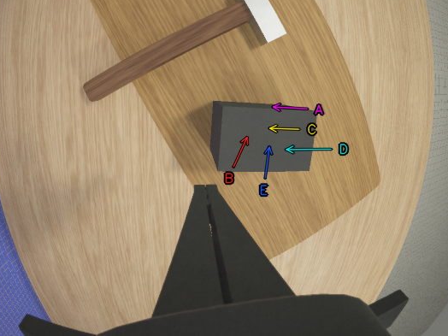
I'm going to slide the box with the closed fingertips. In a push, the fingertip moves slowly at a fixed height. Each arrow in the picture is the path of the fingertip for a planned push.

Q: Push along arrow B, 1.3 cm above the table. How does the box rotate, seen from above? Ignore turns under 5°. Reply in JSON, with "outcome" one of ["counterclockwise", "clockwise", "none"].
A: {"outcome": "none"}

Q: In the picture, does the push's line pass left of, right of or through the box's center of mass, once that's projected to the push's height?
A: Through it

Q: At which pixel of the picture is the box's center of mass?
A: (258, 132)

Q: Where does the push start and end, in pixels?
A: From (233, 167) to (247, 137)
